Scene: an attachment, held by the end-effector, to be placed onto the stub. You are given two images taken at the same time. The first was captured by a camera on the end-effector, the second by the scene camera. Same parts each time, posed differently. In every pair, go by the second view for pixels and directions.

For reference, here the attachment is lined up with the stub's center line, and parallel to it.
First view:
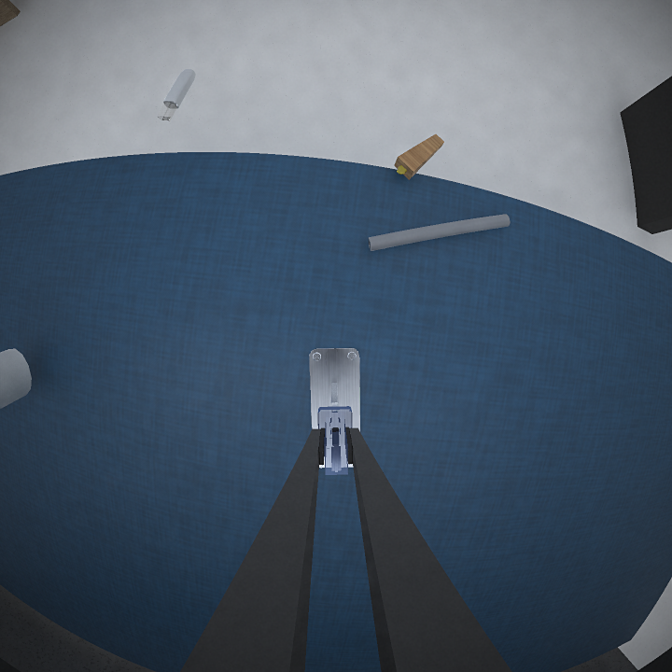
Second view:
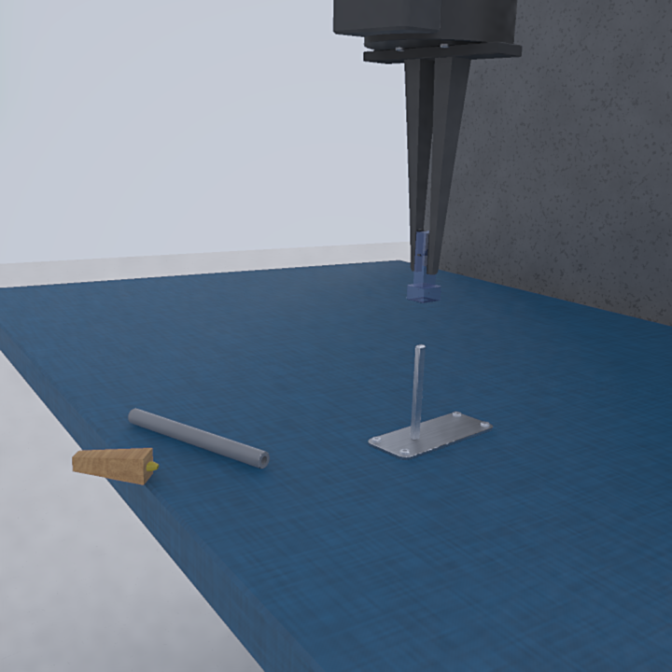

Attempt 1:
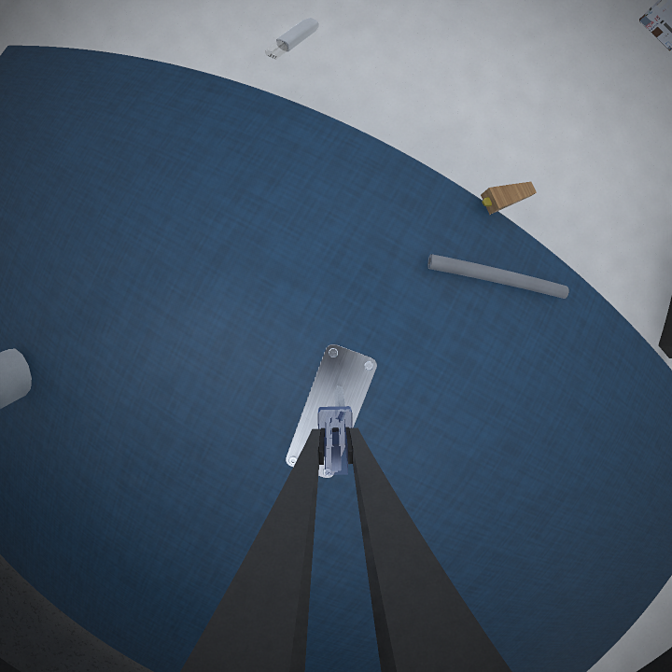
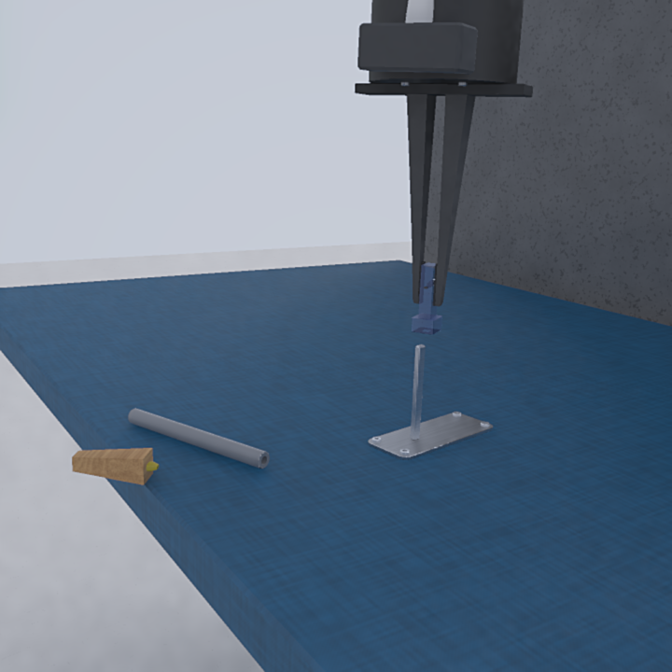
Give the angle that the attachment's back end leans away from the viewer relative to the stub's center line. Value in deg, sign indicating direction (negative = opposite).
0
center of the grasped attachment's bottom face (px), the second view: (426, 330)
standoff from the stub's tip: 9 mm
